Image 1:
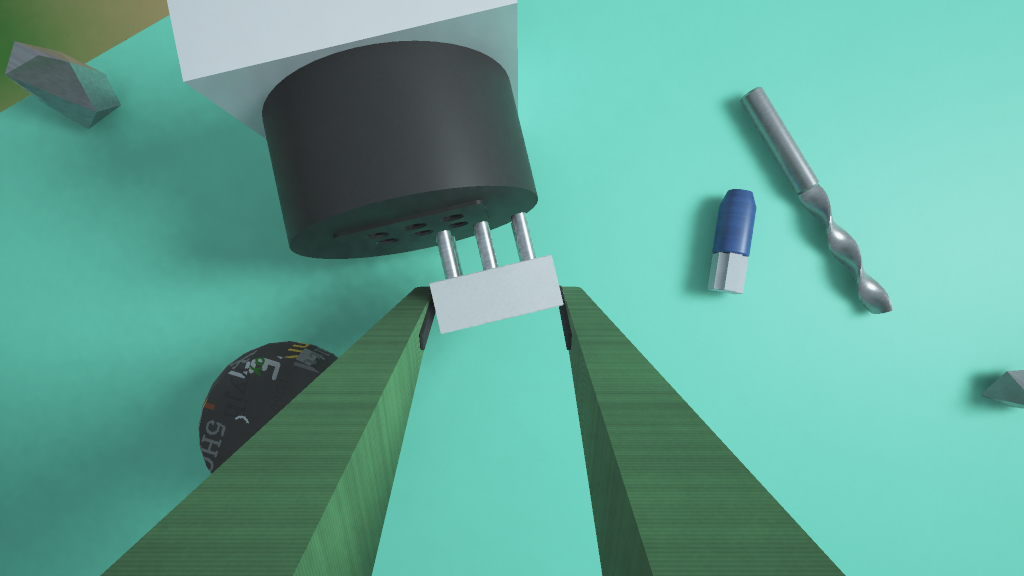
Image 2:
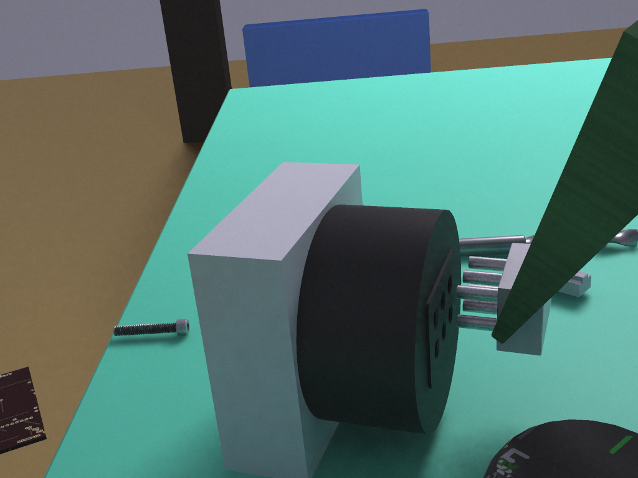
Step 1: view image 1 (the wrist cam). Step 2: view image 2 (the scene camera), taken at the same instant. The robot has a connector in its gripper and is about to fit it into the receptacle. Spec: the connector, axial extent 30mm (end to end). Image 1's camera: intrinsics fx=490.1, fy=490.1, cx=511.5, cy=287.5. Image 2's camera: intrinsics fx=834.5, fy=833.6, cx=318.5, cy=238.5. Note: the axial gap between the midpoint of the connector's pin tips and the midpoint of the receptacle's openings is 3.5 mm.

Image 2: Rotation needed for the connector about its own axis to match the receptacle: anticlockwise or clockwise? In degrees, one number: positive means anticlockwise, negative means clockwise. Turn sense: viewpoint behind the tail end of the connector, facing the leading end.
1
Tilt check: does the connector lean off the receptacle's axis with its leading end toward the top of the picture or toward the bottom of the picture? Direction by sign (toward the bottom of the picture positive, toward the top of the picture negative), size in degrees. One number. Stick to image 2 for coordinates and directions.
-1
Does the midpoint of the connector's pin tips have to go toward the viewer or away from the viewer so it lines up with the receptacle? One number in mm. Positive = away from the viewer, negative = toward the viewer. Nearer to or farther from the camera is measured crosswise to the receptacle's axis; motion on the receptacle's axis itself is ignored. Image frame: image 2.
-17.3
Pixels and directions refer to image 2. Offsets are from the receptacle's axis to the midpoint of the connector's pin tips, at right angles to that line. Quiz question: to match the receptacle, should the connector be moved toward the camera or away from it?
Toward it
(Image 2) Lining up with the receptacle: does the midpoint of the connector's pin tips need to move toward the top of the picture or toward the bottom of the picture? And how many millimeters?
down, 9.7 mm
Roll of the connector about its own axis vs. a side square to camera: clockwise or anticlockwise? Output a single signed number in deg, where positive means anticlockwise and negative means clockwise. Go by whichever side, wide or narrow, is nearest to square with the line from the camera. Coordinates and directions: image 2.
29
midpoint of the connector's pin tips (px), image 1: (481, 226)
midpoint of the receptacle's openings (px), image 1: (418, 230)
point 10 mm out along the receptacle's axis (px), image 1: (425, 260)
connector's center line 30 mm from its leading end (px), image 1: (502, 317)
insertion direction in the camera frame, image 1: [-0.23, -0.97, 0.06]
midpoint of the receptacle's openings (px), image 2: (443, 316)
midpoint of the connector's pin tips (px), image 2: (463, 290)
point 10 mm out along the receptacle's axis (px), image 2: (472, 318)
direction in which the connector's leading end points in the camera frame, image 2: [-0.94, -0.08, 0.33]
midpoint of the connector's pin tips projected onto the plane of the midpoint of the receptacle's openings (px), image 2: (454, 290)
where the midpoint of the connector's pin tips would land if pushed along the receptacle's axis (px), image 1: (479, 216)
